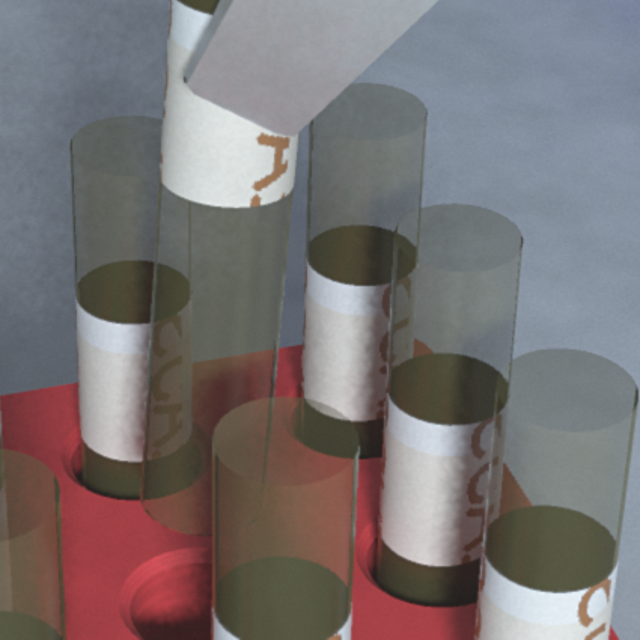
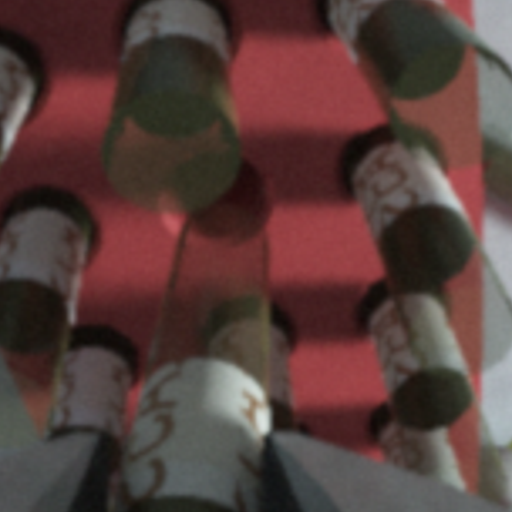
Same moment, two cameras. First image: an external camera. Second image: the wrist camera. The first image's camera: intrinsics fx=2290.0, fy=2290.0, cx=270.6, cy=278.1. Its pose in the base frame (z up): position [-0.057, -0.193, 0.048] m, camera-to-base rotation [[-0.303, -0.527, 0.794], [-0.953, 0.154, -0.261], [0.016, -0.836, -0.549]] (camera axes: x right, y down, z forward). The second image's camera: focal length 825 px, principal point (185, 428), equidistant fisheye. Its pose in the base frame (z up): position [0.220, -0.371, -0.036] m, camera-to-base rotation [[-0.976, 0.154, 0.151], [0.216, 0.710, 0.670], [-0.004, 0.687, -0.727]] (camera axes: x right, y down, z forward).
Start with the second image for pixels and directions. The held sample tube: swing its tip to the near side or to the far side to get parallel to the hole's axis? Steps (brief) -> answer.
If it were straight, the held sample tube would be seen about 31° from end-on
It's seen about 27° from end-on
Its tail end leans 31 - 27 = 4° to the near side, so its tip points to the far side
=> Near side
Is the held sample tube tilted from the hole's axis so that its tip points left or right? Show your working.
Tip at (223, 245)
50 mm back along its center line: (207, 373)
If it were straight, that would be at (232, 389)
The difference has a component of 24.3 px left
At about 5.74 px/mm, that's 24.3 / 5.74 = 4.2 mm
Its tail end leans asin(4.2 / 50) = 5° that way, so its tip points right
=> Right
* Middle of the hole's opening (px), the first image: (201, 600)
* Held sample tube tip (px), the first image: (201, 504)
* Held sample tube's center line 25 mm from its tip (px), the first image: (211, 376)
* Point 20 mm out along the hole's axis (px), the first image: (201, 511)
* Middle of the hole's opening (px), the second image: (216, 200)
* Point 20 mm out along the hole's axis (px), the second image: (218, 240)
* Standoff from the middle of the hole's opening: 22.3 mm
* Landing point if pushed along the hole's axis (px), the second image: (220, 199)
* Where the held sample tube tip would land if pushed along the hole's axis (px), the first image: (202, 604)
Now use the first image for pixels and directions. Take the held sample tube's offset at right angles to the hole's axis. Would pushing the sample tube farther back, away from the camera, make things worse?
No
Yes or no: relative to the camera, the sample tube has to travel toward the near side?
No
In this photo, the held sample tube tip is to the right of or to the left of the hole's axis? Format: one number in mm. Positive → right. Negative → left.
0.2
